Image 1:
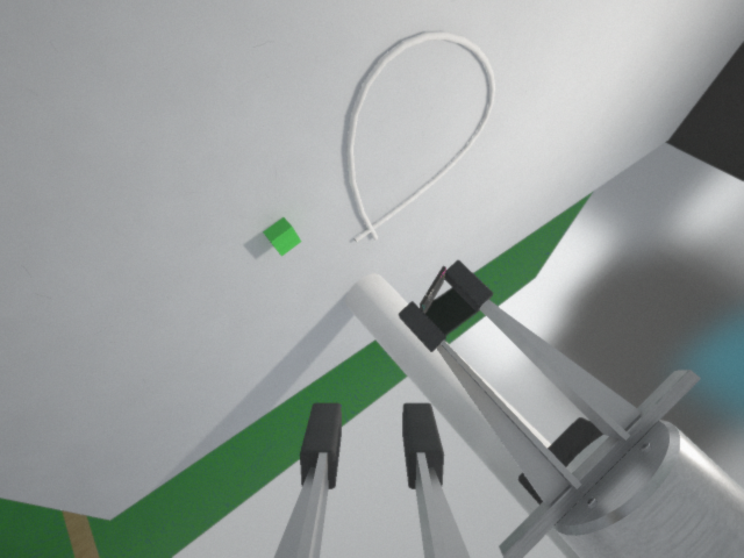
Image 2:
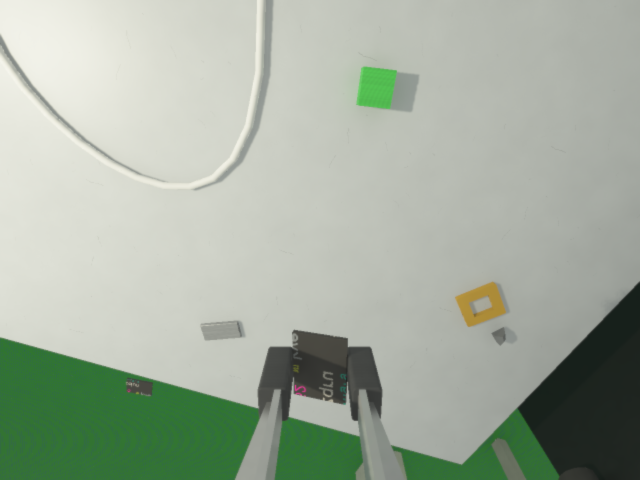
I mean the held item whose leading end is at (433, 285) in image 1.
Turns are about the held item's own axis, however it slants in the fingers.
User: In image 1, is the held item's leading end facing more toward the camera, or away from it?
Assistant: toward
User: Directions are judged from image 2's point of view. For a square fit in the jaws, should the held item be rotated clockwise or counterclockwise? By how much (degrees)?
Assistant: counterclockwise, 16°
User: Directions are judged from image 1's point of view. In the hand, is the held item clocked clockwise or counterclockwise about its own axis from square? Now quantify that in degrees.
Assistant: counterclockwise, 16°
